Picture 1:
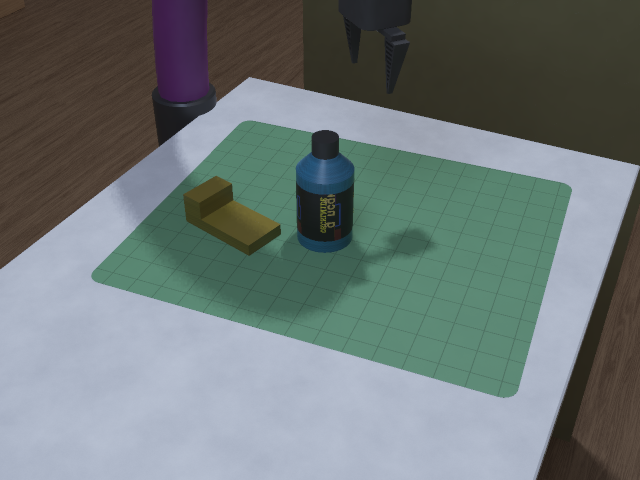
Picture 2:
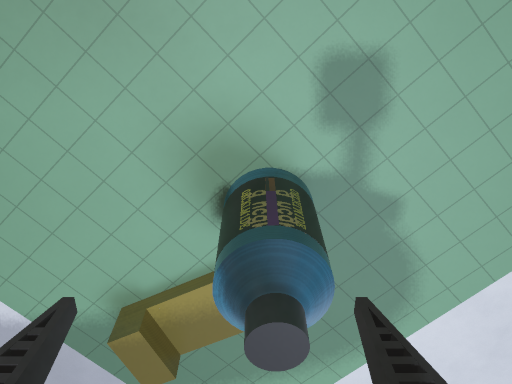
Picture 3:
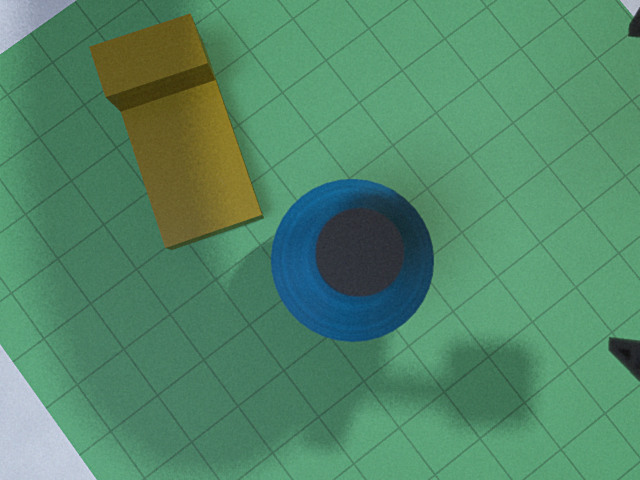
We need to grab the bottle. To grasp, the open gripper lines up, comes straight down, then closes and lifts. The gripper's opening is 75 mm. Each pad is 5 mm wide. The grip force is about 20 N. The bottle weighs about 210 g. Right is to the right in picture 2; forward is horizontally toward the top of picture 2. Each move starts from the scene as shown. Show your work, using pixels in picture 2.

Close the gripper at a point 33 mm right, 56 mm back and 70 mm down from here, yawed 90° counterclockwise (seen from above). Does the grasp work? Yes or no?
Open fingertips: [298, 356] and [306, 229]
Their height above the table: 100 mm
Way in: clear.
The fingers overlap it by 25 mm from their tips.
They meet a corner or a slope.
That's too steep for friction to hold.
Answer: No

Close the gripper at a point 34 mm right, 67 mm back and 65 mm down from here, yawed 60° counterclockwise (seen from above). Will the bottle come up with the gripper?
Open fingertips: [264, 374] and [349, 267]
Their height above the table: 106 mm
Way in: clear.
The fingers overlap it by 20 mm from their tips.
They meet a corner or a slope.
That's too steep for friction to hold.
Answer: No.

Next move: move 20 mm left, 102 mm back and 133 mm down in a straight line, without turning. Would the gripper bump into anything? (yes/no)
Path of the gripper's tip: [215, 304] to [207, 291]
Height above the table: 171 mm to 38 mm
After 77 mm, a finger hits the bottle at [298, 328].
Answer: yes

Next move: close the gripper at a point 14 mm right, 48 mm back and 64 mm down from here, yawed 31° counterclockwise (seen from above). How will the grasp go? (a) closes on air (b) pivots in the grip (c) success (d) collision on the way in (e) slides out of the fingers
Open fingertips: [194, 327] and [337, 258]
Their height above the table: 107 mm
Way in: clear.
The fingers overlap it by 19 mm from their tips.
They meet a corner or a slope.
That's too steep for friction to hold.
Answer: e

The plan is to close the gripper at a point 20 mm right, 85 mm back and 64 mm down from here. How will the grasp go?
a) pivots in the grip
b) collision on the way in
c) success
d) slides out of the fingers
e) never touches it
Open fingertips: [197, 353] and [350, 353]
Their height above the table: 106 mm
Way in: clear.
Between the pads: nothing. They close 7 mm to the side of it.
Answer: e
